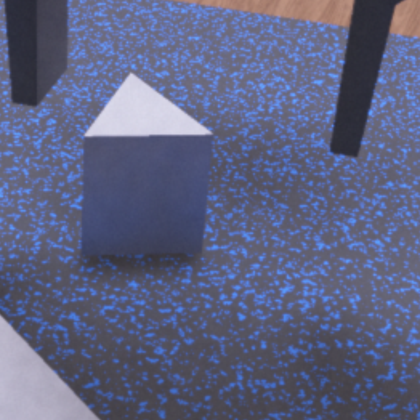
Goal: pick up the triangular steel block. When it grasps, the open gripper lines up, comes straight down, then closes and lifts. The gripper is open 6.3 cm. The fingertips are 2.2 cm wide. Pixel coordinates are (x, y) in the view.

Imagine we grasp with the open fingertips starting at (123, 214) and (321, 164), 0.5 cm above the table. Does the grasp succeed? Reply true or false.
false
